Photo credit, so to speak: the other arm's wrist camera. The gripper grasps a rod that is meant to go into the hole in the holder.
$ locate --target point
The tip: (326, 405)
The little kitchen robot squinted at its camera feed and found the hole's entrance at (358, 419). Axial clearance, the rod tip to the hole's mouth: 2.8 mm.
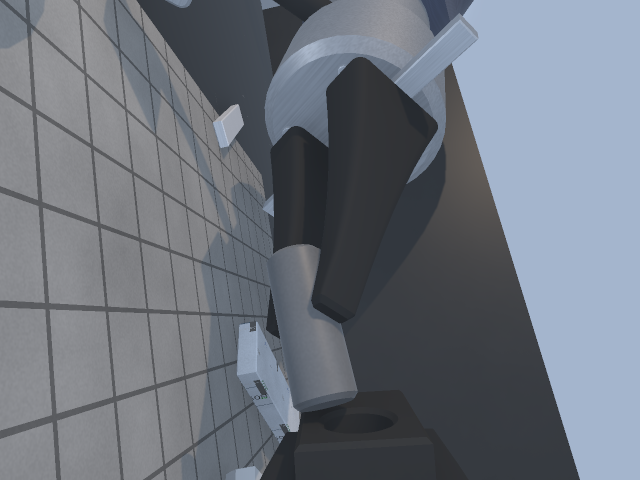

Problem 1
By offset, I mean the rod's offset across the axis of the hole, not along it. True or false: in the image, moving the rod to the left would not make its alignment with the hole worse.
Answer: False
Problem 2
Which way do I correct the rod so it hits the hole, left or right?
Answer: right
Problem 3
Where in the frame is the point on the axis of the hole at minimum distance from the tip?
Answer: (357, 406)
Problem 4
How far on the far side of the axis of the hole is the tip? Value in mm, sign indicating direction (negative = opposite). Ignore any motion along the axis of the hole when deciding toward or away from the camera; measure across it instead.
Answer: +2.8
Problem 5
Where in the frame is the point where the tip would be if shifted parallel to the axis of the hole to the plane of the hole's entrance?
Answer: (327, 417)
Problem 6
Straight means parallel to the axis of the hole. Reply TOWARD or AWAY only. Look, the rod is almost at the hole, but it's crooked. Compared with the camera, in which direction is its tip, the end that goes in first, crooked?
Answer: TOWARD
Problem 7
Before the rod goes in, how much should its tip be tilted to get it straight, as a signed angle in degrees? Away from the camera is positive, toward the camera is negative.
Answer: +22°
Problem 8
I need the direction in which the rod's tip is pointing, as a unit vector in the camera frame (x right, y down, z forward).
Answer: [0.22, 0.88, -0.43]
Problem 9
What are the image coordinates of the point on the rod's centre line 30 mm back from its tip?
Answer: (301, 287)
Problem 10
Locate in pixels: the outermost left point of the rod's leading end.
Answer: (299, 411)
